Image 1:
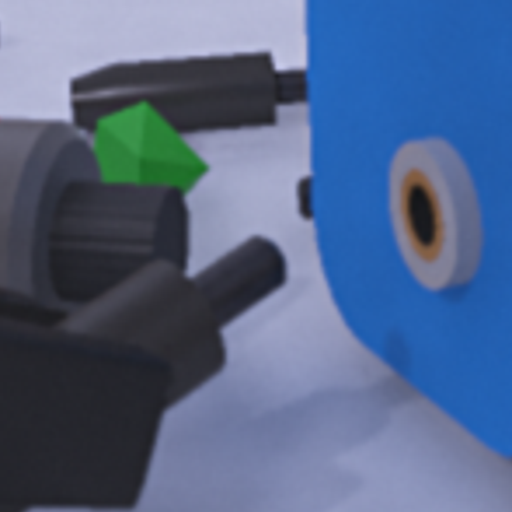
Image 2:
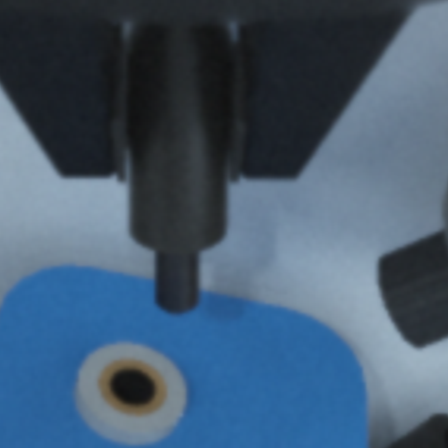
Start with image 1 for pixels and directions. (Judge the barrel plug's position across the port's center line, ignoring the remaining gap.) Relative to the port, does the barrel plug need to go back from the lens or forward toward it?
Forward toward the lens, 2.5 mm.

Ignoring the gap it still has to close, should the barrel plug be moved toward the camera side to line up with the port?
Yes

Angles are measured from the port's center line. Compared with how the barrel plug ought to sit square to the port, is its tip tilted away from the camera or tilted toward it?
Away from the camera

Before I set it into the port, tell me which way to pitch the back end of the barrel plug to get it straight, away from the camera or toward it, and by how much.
Away from the camera by 8°

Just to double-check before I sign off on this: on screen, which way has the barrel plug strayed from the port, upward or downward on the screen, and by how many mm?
Downward, 1.0 mm

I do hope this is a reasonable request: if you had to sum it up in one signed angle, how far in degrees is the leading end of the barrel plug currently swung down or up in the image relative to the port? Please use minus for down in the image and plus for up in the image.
+20°
